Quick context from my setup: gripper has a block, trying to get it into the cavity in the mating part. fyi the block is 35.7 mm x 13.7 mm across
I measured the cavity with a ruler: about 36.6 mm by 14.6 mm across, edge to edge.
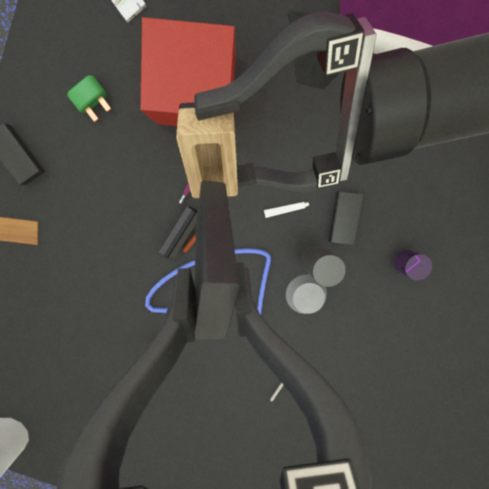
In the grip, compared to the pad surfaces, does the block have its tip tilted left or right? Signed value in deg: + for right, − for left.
-1

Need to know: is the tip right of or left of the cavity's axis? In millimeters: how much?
0.6 mm left

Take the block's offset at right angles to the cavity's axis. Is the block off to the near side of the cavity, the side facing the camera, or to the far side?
far

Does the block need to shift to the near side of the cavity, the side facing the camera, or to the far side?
near

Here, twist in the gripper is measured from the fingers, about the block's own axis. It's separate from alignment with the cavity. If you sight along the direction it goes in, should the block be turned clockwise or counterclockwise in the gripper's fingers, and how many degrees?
Counterclockwise, 14 degrees

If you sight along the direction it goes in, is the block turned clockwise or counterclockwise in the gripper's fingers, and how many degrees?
Clockwise, 14 degrees

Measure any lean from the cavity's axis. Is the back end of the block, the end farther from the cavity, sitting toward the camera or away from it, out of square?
Toward the camera

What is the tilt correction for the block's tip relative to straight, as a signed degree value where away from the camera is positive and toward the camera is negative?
-19°

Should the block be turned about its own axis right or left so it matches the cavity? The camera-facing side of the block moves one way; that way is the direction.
left

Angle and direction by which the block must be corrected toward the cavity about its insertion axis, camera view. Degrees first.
14° counterclockwise

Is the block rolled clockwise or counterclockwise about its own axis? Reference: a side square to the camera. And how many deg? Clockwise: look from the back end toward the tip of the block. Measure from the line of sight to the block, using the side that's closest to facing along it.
9 degrees clockwise
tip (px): (209, 208)
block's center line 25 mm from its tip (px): (211, 235)
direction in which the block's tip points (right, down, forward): [-0.12, -0.66, 0.75]
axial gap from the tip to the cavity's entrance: 27.8 mm
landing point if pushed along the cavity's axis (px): (210, 172)
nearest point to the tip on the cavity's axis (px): (211, 205)
